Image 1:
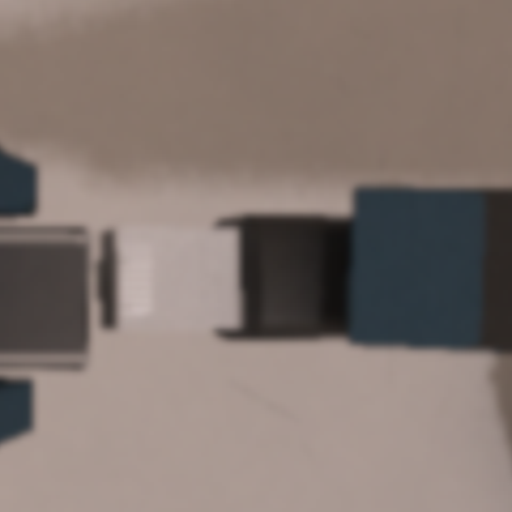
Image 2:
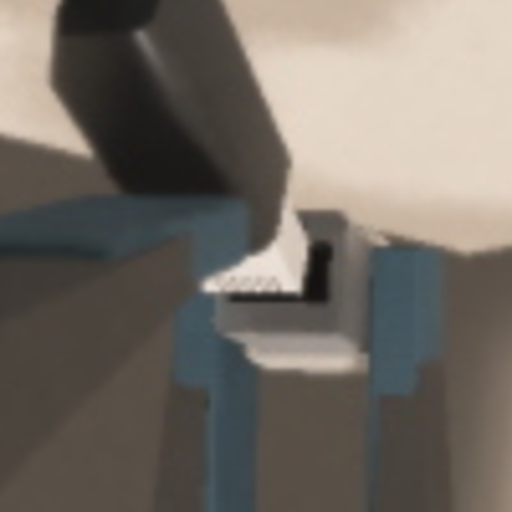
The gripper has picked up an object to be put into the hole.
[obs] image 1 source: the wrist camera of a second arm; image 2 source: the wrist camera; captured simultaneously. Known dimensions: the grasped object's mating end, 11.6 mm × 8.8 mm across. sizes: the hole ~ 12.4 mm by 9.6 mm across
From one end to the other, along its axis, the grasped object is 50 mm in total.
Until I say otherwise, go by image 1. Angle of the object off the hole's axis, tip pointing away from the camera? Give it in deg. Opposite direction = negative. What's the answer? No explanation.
-19
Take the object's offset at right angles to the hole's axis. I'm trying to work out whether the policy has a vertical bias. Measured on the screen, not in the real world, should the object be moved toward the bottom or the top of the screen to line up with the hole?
Bottom
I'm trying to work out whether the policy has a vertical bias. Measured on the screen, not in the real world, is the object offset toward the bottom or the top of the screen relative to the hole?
Top
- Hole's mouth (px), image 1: (87, 298)
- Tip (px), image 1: (108, 279)
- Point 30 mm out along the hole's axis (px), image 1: (352, 301)
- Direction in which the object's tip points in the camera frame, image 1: [-0.94, 0.01, -0.33]
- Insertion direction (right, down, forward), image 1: [-1.00, -0.01, -0.01]
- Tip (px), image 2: (257, 268)
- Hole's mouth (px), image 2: (280, 271)
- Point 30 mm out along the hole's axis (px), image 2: (201, 215)
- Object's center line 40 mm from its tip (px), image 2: (148, 61)
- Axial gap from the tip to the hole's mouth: 2 mm
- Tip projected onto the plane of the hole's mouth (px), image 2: (263, 271)
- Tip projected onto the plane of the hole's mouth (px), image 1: (88, 279)
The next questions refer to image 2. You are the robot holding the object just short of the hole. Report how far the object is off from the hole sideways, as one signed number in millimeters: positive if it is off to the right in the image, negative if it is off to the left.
-2 mm
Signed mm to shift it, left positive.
-2 mm
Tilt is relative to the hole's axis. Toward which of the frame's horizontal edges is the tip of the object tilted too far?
Toward the bottom edge
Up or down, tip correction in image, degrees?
Up 19°
